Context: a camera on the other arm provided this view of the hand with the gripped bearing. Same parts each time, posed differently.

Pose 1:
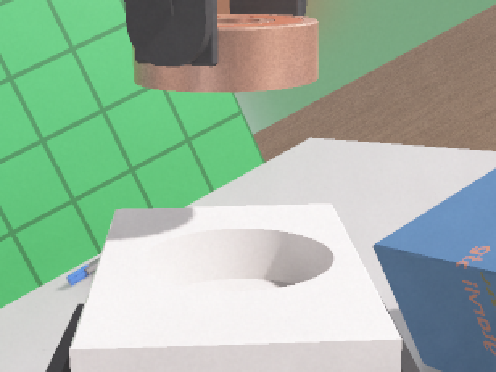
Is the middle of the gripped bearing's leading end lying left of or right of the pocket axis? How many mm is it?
left, 2 mm

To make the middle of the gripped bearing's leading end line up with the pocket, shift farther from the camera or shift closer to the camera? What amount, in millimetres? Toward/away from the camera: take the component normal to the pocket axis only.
closer, 12 mm

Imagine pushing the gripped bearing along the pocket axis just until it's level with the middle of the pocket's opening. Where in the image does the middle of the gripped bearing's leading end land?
[228, 236]

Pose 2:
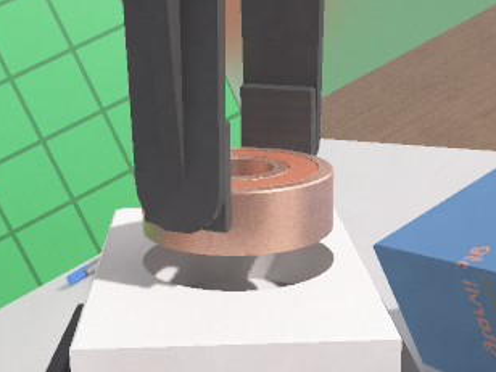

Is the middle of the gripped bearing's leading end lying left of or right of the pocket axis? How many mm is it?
0 mm

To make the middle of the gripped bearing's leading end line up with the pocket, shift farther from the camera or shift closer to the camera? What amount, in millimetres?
0 mm

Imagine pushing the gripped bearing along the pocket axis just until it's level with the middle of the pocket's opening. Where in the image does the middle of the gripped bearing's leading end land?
[238, 256]

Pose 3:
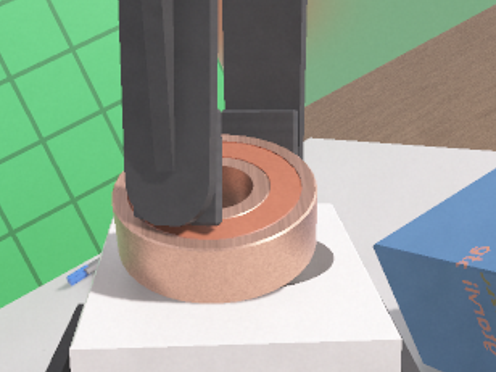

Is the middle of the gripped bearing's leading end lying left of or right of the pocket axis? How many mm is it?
left, 3 mm

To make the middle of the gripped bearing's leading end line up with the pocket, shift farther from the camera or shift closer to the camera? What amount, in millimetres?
farther, 6 mm

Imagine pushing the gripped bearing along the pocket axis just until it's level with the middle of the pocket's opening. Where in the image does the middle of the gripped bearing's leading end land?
[218, 269]

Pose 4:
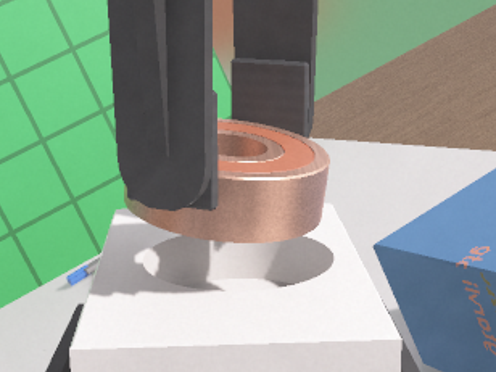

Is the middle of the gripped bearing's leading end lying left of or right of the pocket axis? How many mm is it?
left, 2 mm

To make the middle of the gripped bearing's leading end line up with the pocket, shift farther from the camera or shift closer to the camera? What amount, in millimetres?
farther, 6 mm

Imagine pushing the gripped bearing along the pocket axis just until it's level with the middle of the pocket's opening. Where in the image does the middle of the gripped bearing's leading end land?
[224, 267]

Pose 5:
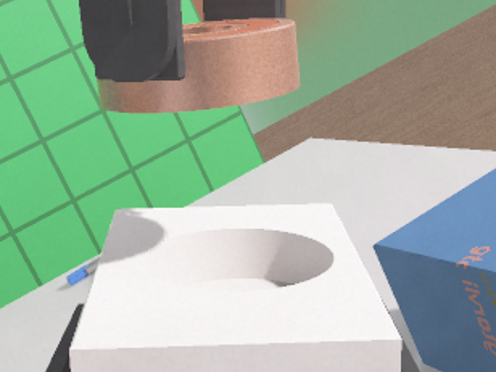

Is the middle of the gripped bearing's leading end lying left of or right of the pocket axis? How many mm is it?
left, 6 mm

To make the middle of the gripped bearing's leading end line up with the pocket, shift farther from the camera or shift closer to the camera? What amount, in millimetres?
farther, 2 mm

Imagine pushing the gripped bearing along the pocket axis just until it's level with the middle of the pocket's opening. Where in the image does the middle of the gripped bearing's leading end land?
[204, 261]

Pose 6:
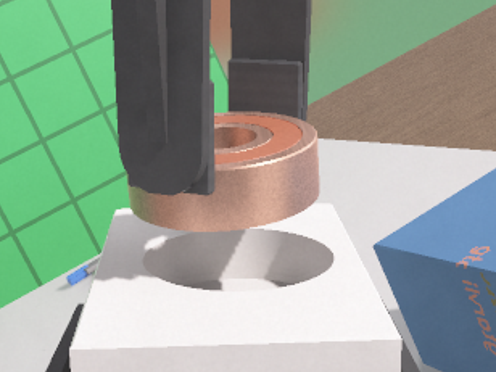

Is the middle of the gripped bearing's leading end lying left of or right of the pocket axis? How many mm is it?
left, 2 mm

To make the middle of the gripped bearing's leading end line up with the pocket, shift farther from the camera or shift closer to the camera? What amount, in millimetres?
closer, 1 mm

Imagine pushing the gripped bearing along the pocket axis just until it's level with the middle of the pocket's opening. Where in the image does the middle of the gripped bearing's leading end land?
[226, 254]

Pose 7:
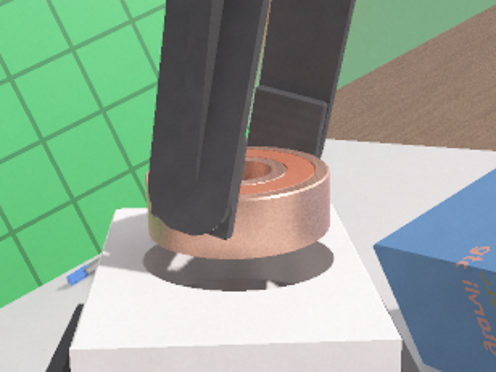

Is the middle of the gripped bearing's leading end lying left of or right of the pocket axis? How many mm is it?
0 mm

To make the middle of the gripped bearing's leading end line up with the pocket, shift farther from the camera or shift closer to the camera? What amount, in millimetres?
closer, 7 mm

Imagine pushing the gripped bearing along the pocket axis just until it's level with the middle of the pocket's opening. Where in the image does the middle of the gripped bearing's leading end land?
[239, 243]

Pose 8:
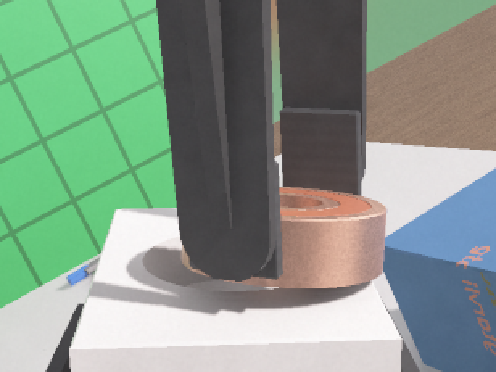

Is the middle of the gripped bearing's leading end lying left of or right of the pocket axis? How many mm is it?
right, 7 mm

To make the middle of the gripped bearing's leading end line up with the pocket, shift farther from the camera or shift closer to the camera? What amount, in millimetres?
farther, 10 mm

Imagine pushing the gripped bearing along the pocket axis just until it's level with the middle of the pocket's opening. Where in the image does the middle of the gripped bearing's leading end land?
[281, 275]
